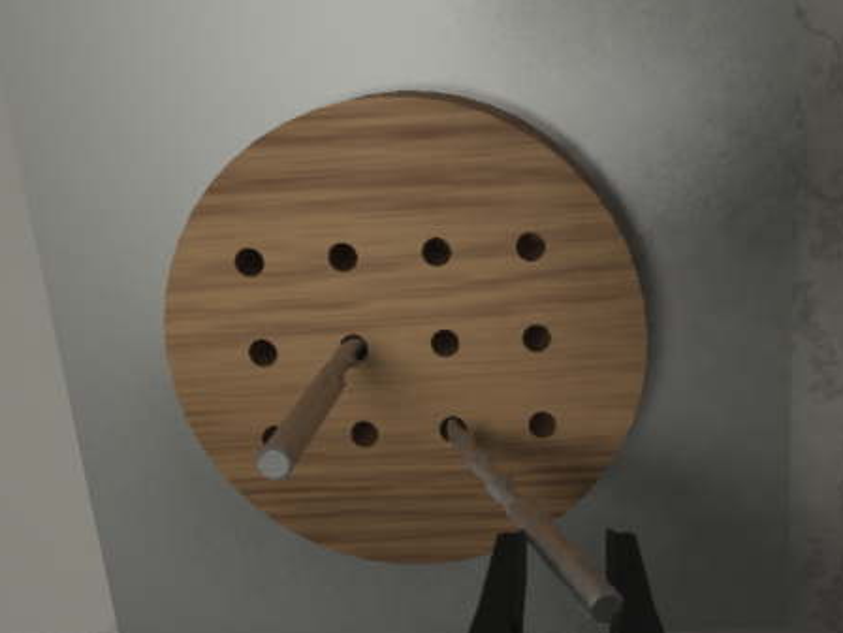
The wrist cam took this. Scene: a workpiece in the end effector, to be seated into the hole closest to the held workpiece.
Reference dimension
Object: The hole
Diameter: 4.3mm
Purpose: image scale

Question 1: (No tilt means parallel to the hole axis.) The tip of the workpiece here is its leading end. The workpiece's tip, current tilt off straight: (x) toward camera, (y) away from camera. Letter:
y

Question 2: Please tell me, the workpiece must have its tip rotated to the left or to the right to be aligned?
To the right.
